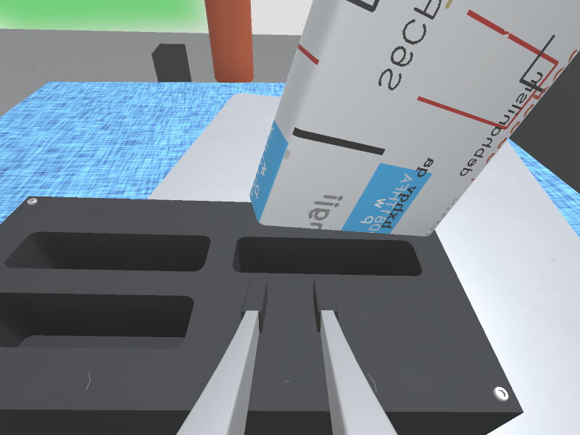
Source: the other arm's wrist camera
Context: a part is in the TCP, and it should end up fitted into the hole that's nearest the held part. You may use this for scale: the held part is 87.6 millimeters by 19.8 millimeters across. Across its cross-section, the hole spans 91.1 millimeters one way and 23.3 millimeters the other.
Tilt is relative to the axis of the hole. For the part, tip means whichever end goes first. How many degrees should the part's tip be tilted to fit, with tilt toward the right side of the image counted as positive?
16°
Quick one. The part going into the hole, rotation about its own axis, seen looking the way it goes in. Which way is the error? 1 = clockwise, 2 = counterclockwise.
2
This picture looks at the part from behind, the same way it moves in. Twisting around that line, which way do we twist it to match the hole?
Clockwise.
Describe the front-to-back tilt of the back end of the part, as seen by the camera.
Leaning away from the camera
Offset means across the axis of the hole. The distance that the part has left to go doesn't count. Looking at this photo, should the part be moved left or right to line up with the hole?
It should be moved left.
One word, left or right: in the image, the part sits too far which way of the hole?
right
